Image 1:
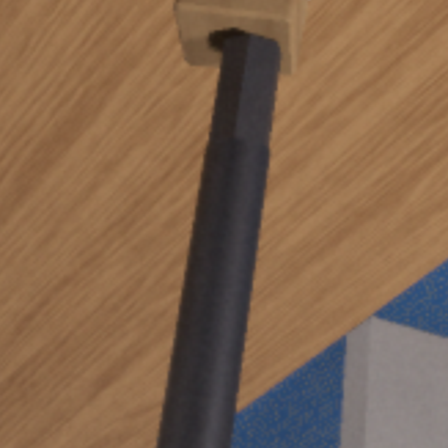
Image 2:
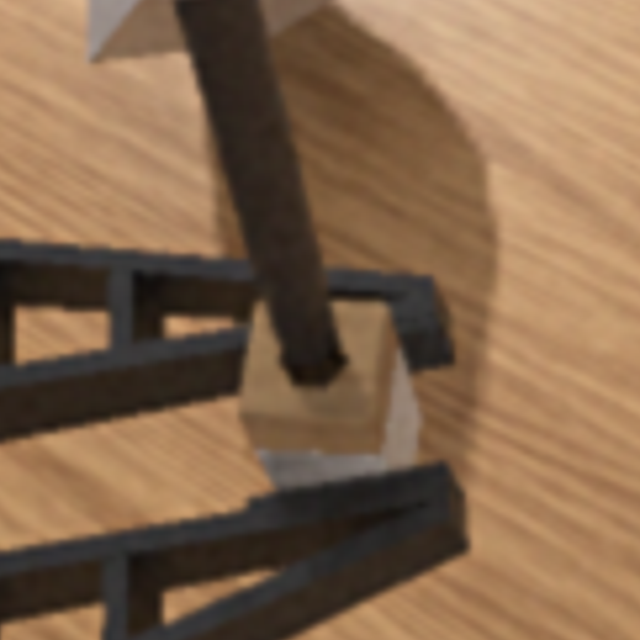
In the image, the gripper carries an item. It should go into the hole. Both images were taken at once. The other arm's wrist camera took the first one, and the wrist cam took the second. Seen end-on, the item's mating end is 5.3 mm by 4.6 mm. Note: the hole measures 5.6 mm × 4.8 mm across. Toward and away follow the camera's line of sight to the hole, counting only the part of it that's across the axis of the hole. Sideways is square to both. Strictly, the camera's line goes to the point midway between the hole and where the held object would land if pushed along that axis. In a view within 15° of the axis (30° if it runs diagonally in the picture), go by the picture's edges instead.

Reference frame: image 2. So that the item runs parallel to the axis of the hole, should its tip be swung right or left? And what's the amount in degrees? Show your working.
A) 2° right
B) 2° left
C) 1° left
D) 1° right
Tip at (307, 339)
30 mm back along its center line: (259, 159)
If it were straight, that would be at (242, 171)
The difference has a component of 19.6 px right
At about 14.68 px/mm, that's 19.6 / 14.68 = 1.3 mm
Its tail end leans asin(1.3 / 30) = 2° that way, so its tip points left
Answer: A
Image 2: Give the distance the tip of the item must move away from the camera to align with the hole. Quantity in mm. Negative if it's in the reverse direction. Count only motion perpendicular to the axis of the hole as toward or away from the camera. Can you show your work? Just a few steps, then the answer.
Image 2: tip at (307, 339), hole at (313, 359)
Image 1: tip at (254, 44), hole at (236, 44)
Let g be the gap along the axis, d the offset away from image 2's camera, and s the offset to the right in image 2
s ≈ 0.1 mm
In image 2 it looks 1.7 mm out along the axis: 0.41 g + 0.91 d = 1.7
In image 1 it looks -0.2 mm out along the axis: 0.88 g - 0.28 d + 0.37 s = -0.2
Solving: g = 0.3 mm, d = 1.7 mm
Answer: -1.7
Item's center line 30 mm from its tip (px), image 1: (201, 397)
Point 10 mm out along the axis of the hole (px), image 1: (215, 147)
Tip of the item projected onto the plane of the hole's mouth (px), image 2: (307, 340)
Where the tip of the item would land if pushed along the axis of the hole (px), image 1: (254, 42)
